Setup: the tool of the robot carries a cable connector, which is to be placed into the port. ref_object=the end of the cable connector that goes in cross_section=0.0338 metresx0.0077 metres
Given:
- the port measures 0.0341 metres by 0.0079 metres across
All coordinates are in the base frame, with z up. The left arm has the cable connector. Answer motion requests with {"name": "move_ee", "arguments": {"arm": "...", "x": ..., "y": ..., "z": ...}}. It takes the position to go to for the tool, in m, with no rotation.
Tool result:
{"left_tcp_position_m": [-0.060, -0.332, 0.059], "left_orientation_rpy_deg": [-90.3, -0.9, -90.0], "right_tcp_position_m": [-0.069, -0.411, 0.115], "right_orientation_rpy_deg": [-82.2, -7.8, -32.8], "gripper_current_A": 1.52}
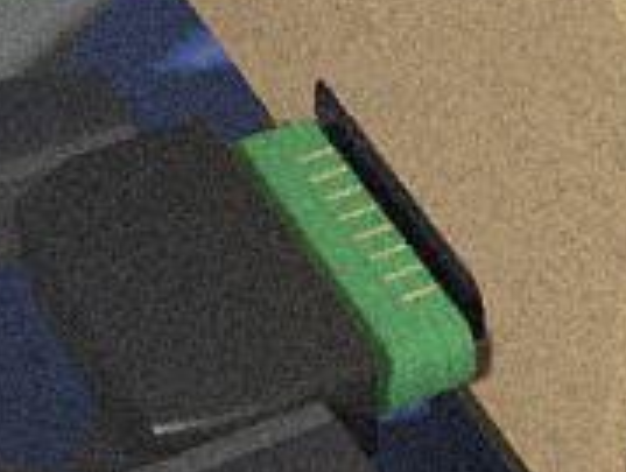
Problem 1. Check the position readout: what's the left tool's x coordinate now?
-0.060

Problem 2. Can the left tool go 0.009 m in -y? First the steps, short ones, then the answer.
Now at [-0.060, -0.332, 0.059]
Move by [0.000, -0.009, 0.000]
x: -0.060 + 0.000 = -0.060
y: -0.332 - 0.009 = -0.341
z: 0.059 + 0.000 = 0.059
So: {"name": "move_ee", "arguments": {"arm": "left", "x": -0.060, "y": -0.341, "z": 0.059}}
